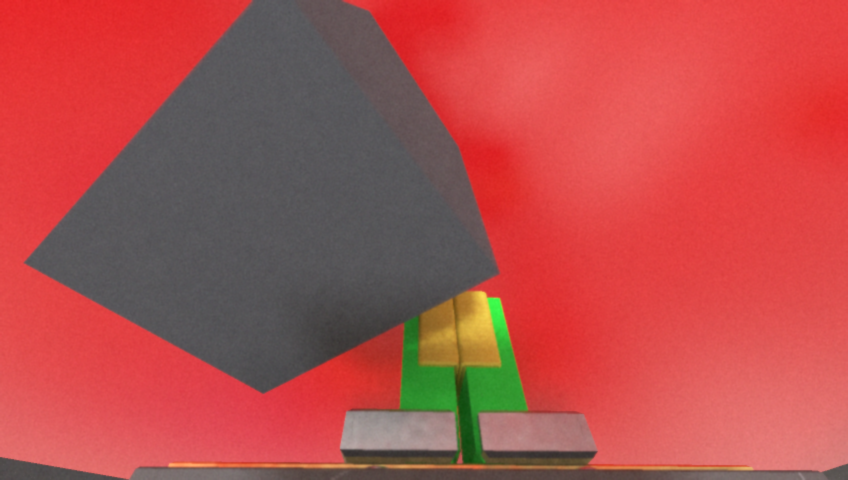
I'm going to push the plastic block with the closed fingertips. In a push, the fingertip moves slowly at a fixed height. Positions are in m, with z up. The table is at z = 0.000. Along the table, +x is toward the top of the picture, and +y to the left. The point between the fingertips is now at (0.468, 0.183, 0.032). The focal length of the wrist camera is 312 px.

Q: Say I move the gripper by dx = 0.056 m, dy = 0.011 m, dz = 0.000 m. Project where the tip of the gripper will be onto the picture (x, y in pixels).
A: (412, 143)

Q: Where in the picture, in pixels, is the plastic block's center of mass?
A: (321, 183)

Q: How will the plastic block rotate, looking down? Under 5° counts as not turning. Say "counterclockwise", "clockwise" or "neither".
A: counterclockwise

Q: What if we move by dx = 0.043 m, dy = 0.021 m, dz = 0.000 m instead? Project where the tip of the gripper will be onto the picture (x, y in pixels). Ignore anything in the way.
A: (374, 192)
